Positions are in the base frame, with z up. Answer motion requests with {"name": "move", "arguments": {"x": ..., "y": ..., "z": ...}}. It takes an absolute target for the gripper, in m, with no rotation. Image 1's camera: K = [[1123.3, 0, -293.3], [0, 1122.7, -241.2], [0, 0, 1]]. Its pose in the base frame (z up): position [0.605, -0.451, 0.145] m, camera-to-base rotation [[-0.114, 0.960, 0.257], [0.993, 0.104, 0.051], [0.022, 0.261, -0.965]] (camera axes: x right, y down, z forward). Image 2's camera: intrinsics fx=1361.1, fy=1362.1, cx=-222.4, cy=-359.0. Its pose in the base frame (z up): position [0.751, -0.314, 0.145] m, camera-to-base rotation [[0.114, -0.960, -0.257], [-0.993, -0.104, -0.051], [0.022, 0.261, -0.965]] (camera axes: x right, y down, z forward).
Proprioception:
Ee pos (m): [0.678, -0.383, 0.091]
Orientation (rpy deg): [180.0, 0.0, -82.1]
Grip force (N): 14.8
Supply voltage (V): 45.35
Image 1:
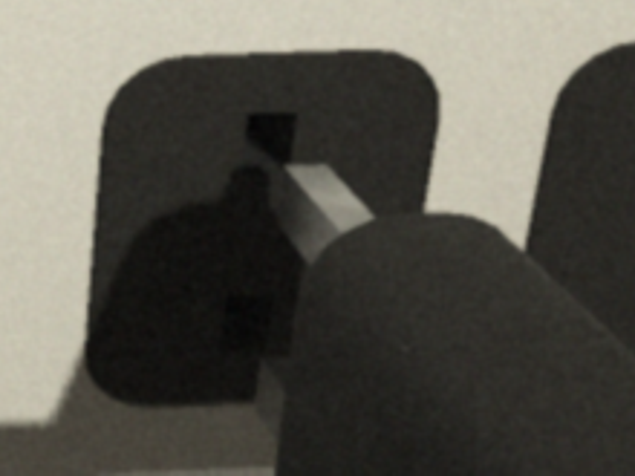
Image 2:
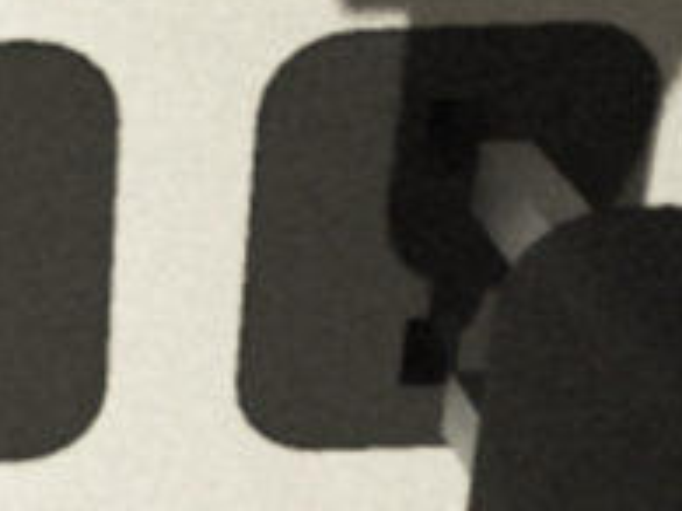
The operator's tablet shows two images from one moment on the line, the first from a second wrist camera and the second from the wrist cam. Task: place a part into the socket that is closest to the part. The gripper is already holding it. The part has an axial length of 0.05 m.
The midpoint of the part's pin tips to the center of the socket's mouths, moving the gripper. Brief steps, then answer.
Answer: Now at [0.678, -0.383, 0.091]
Move by [-0.001, 0.000, -0.006]
x: 0.678 - 0.001 = 0.677
y: -0.383 + 0.000 = -0.383
z: 0.091 - 0.006 = 0.085
Final answer: {"name": "move", "arguments": {"x": 0.677, "y": -0.383, "z": 0.085}}
